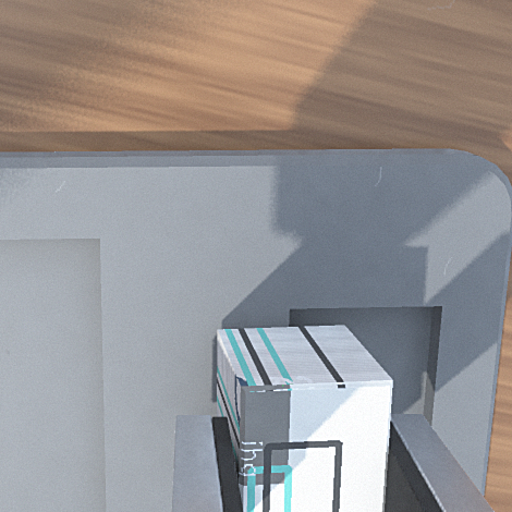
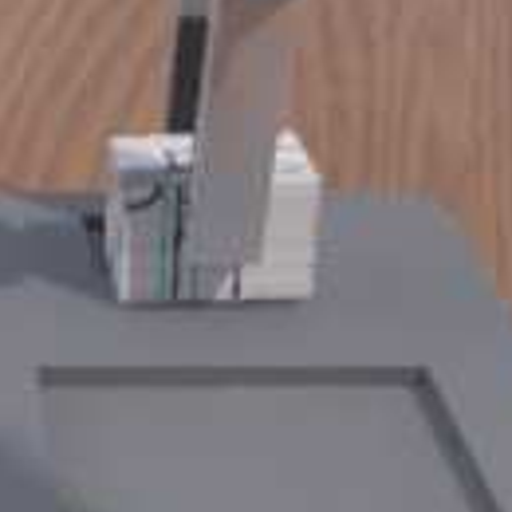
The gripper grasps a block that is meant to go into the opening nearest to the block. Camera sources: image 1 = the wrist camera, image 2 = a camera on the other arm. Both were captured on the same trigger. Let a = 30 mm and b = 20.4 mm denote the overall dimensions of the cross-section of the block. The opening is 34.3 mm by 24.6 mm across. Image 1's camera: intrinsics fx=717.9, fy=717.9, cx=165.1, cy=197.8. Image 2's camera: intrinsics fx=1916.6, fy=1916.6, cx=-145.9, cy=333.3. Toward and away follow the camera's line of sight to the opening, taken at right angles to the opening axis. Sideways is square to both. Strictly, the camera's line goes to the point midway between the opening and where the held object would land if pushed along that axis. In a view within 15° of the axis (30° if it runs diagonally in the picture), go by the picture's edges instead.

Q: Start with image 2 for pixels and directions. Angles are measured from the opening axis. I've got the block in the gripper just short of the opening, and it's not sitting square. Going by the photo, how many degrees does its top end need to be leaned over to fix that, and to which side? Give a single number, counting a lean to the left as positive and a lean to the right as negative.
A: -1.9°
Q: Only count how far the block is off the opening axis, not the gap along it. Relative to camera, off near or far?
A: Near
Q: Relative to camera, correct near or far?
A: Far
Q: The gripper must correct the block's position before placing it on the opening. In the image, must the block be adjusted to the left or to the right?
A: To the left
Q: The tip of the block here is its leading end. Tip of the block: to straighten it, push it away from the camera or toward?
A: Away
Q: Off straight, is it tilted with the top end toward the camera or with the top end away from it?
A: Top away
